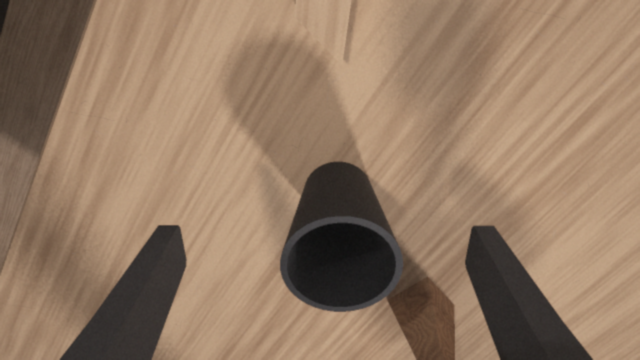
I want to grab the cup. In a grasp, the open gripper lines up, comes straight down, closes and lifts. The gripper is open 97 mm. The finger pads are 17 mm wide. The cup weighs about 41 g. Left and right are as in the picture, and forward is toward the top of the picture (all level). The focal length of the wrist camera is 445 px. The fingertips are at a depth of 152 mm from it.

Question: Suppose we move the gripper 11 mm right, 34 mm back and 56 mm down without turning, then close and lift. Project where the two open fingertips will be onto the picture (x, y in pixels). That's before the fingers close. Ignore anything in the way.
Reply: (247, 228) and (446, 229)

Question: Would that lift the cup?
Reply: Yes

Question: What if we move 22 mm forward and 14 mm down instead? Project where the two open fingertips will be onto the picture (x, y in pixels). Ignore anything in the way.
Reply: (185, 167) and (467, 167)

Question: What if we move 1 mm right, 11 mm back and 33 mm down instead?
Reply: (212, 216) and (444, 216)

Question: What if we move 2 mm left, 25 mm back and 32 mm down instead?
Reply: (207, 245) and (432, 246)
